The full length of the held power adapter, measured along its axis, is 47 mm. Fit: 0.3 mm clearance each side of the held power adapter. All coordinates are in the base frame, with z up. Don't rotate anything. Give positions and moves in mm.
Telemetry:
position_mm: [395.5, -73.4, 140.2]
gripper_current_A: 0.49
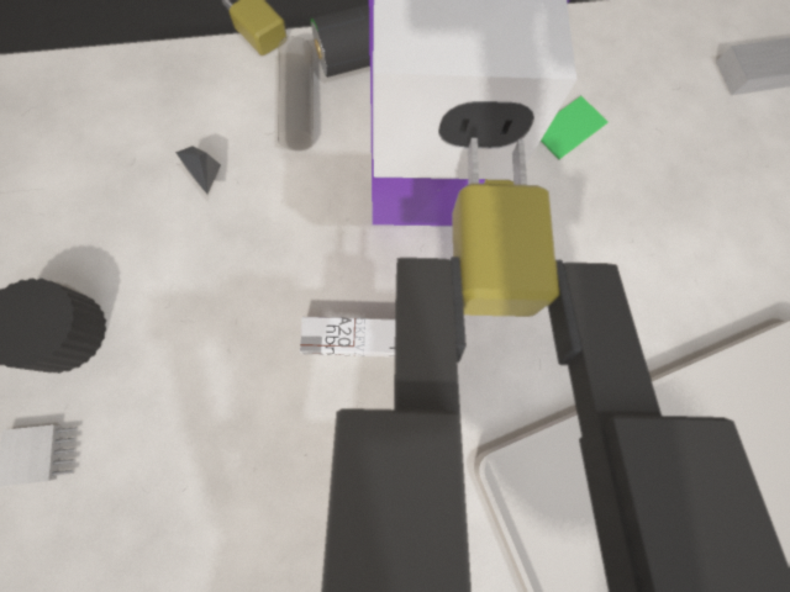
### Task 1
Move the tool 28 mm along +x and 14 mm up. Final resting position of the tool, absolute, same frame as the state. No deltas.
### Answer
[423.5, -73.4, 154.2]
